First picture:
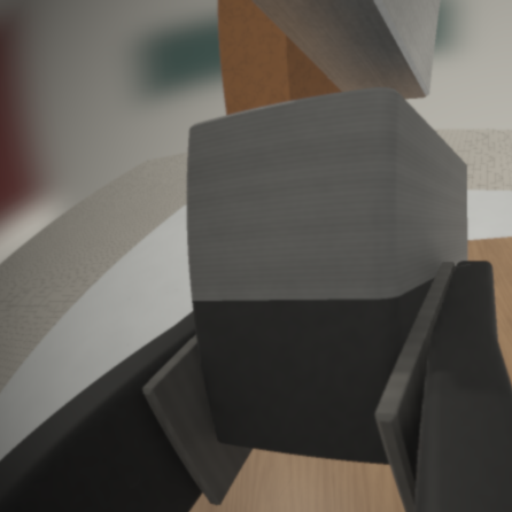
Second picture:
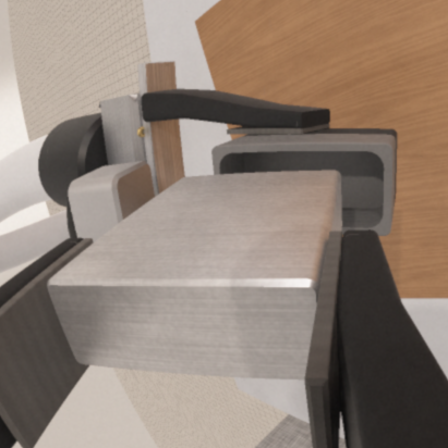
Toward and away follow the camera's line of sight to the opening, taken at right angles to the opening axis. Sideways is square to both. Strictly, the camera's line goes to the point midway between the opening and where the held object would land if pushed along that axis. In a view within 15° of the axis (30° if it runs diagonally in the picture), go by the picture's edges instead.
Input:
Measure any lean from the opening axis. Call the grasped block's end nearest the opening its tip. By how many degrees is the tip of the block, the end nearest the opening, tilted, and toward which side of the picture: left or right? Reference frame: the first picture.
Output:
4° to the left
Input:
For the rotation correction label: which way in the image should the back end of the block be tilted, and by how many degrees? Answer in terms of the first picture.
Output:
Left, 4°
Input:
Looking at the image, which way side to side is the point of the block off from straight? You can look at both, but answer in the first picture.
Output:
Left
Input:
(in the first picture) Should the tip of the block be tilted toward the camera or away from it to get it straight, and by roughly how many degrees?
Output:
Away from the camera, 6°
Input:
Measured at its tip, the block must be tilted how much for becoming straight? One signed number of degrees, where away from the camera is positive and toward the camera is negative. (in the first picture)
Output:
+6°
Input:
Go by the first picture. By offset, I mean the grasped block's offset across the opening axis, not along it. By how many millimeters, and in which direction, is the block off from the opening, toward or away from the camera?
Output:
6.2 mm toward the camera
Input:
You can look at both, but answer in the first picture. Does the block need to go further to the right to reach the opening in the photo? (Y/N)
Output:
Y
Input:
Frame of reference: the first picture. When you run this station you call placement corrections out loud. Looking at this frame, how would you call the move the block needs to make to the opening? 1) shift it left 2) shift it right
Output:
2
